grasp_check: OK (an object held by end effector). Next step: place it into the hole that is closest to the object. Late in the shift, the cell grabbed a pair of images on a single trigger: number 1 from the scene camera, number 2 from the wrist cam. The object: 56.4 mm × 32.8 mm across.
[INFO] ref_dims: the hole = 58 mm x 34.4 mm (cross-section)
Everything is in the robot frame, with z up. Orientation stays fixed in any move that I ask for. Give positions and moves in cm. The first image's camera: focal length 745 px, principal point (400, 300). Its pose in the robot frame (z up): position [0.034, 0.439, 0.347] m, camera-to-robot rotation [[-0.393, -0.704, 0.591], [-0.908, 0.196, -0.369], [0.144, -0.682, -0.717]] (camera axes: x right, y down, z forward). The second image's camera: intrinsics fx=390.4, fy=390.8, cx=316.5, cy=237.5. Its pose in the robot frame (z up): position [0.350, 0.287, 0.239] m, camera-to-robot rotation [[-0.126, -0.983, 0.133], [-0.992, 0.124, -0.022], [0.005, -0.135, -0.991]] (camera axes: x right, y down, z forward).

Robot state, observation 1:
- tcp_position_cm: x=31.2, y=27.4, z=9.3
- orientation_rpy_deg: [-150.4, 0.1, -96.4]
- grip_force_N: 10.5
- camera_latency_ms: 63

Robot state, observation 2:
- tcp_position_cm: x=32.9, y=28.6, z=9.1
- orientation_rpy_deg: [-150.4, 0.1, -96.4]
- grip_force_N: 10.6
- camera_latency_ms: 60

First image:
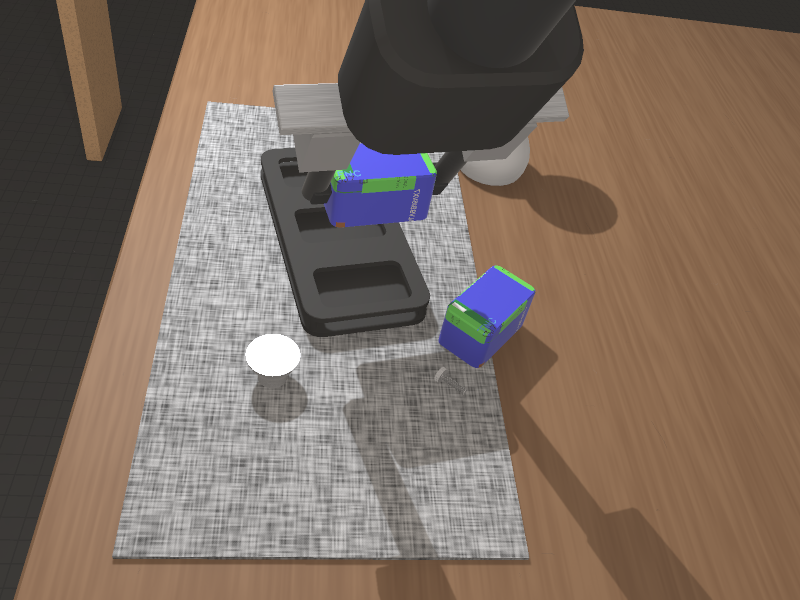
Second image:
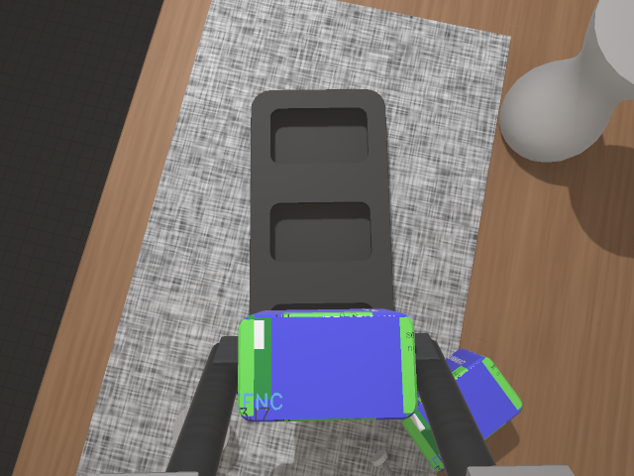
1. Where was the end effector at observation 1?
x=31.2, y=27.4, z=9.3
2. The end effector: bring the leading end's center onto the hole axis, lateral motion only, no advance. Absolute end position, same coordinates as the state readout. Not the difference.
x=32.9, y=28.6, z=9.1
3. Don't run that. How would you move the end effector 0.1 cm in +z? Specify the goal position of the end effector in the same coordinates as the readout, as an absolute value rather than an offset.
x=32.9, y=28.6, z=9.2
